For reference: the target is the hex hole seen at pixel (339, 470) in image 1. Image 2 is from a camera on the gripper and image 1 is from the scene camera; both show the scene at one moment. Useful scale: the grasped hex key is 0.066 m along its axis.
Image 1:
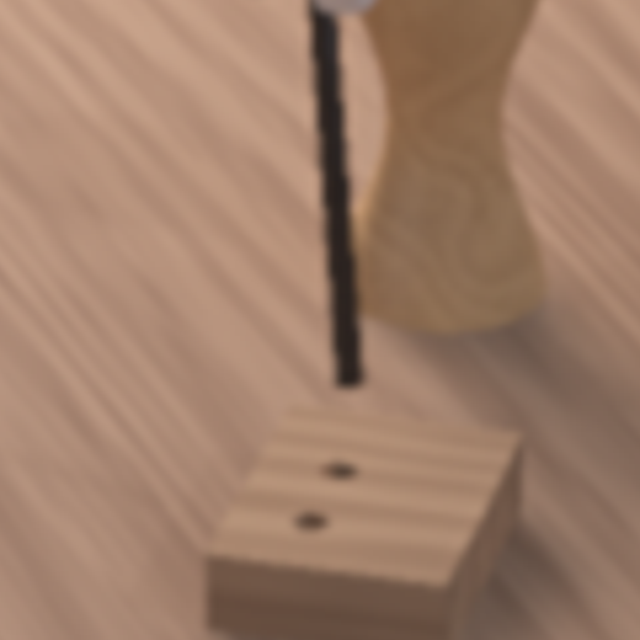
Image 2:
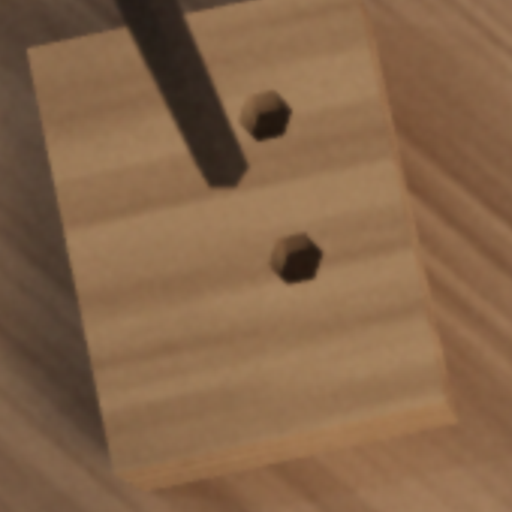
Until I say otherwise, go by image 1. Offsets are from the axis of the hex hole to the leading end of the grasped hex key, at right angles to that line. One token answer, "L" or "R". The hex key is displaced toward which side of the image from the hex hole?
R
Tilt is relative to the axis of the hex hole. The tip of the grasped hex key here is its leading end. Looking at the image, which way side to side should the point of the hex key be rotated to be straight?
Left
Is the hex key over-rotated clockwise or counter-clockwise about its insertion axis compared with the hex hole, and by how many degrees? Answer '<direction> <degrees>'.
clockwise 12
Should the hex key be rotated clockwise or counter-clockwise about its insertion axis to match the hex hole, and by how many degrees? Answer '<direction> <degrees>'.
counter-clockwise 12
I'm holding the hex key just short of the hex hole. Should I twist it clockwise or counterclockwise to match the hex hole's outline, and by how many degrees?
Counterclockwise, 12 degrees.
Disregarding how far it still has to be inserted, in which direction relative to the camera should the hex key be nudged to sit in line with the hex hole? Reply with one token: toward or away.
away
